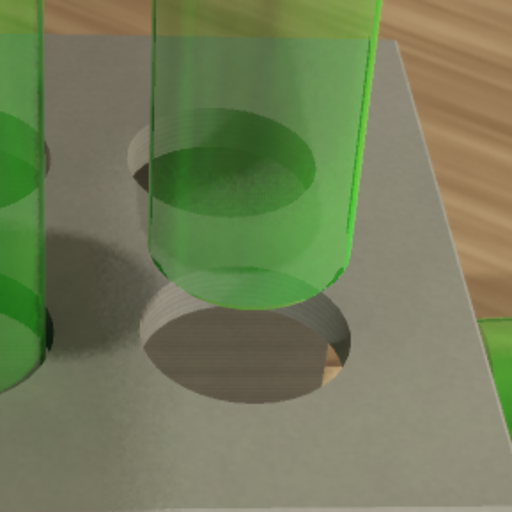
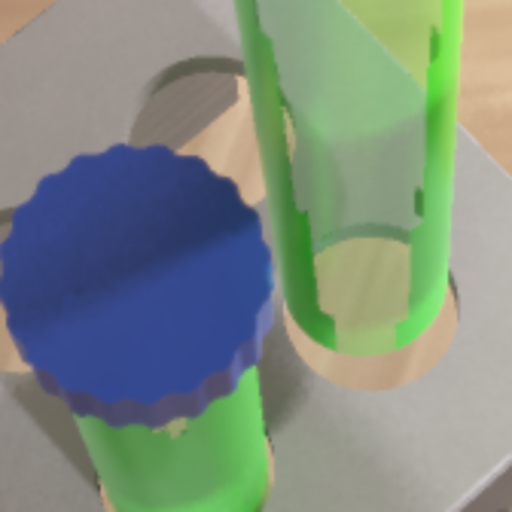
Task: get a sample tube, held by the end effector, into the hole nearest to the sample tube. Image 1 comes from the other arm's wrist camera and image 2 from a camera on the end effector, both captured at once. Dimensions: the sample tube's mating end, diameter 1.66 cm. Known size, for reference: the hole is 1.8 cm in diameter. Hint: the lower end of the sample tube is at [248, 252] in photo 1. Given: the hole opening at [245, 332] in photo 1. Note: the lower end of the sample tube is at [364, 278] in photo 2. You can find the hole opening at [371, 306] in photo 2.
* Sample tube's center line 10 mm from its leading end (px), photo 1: [255, 148]
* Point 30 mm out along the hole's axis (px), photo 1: [279, 11]
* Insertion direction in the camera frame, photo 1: [-0.06, 0.69, 0.72]
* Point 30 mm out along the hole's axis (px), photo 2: [375, 208]
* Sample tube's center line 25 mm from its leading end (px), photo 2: [359, 195]
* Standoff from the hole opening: 7.6 mm
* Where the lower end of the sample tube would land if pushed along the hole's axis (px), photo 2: [363, 301]
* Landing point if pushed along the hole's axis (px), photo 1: [241, 325]
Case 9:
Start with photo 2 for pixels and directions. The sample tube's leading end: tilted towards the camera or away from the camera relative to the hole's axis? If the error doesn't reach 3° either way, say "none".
none
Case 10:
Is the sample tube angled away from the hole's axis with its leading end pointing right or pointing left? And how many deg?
1° right
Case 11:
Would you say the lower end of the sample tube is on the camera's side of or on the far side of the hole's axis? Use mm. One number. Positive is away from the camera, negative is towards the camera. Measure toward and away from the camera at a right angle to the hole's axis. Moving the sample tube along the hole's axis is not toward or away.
0.5
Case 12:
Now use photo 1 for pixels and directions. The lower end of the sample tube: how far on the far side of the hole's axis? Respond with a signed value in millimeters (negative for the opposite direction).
0.9
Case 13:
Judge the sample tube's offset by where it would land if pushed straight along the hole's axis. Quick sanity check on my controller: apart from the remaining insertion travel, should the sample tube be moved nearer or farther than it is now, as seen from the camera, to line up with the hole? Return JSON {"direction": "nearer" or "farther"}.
{"direction": "nearer"}
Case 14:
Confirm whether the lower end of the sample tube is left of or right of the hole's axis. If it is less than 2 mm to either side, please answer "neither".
neither
